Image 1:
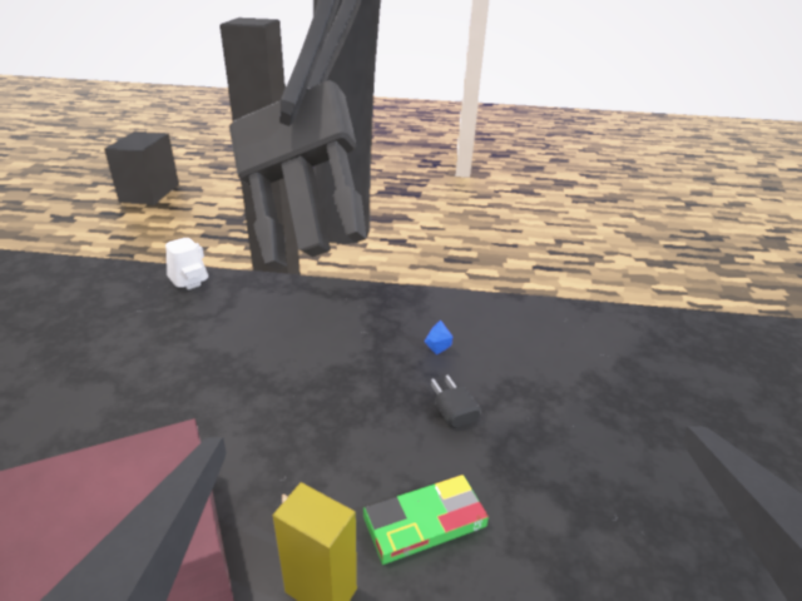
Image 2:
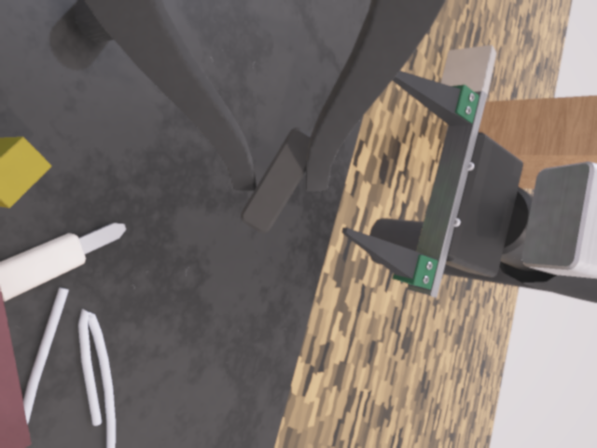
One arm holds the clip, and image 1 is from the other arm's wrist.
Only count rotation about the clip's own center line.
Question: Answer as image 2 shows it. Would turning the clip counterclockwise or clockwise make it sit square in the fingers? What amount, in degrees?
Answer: 32° counterclockwise

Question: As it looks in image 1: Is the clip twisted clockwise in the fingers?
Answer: no

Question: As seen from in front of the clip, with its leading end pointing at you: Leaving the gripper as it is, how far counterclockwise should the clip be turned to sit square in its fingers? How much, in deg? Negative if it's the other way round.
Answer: -32

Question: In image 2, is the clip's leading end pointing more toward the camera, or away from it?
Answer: away

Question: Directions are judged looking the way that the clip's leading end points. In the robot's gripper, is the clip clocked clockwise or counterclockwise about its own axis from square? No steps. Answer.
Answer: clockwise
